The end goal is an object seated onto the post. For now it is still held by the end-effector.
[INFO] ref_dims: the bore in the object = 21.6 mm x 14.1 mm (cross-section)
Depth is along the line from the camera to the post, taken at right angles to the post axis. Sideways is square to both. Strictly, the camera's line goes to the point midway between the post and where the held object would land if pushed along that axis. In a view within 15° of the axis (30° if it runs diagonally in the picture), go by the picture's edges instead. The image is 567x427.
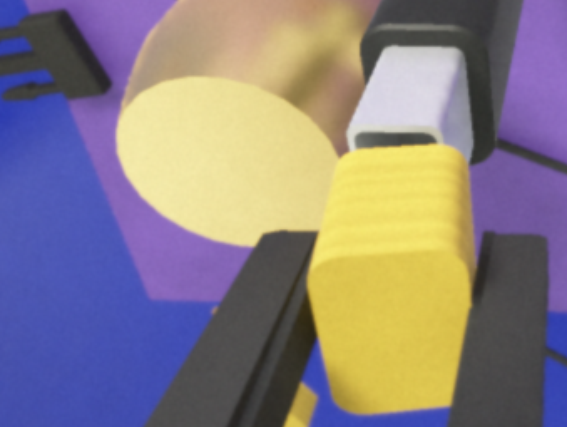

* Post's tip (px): (402, 183)
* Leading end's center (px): (409, 221)
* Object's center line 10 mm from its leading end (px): (403, 274)
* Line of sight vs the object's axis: 38 degrees
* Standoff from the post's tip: 7.7 mm
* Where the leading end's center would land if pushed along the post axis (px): (421, 182)

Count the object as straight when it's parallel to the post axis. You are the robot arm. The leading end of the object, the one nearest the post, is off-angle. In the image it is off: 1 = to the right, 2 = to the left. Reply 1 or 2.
2

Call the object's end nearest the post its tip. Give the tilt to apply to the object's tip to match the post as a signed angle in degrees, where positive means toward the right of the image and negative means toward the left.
+6°

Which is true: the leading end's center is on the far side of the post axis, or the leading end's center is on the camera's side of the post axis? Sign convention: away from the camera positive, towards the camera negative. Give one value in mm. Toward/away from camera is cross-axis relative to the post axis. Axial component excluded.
-0.9

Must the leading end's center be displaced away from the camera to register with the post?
Yes

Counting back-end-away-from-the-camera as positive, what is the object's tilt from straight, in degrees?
-8 degrees

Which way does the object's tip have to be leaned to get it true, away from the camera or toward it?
Toward

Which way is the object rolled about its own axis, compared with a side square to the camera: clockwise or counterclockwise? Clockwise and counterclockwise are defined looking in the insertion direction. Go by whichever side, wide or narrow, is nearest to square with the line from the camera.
Counterclockwise
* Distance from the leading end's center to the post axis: 2.5 mm
